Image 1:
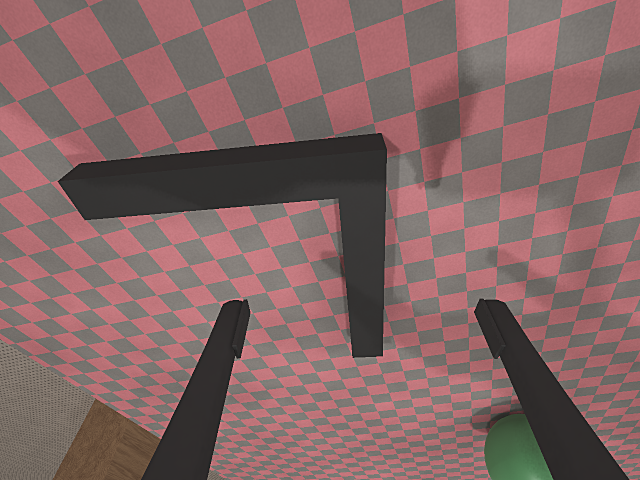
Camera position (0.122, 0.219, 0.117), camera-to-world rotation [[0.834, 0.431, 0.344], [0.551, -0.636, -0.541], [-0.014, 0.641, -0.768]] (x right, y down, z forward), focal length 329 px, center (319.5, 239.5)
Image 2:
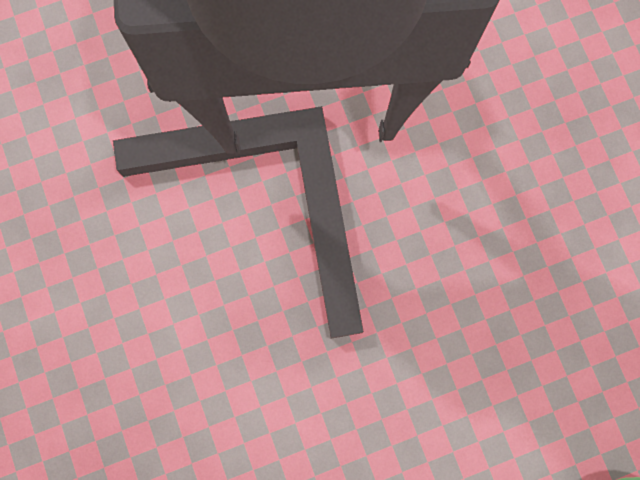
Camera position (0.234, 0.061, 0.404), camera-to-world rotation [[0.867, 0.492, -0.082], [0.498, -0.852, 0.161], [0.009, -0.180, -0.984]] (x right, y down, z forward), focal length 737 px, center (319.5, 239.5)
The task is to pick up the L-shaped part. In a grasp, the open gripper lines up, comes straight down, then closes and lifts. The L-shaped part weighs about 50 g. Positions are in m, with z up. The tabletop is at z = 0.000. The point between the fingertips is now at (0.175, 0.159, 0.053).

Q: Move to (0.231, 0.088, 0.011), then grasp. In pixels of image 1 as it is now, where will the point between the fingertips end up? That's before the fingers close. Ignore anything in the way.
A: (355, 348)

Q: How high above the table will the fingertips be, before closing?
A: 0.011 m

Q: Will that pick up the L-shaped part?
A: Yes

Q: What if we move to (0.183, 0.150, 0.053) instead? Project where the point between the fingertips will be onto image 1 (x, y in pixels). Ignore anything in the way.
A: (362, 329)

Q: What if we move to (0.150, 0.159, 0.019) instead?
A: (297, 204)

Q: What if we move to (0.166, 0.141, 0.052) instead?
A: (305, 322)
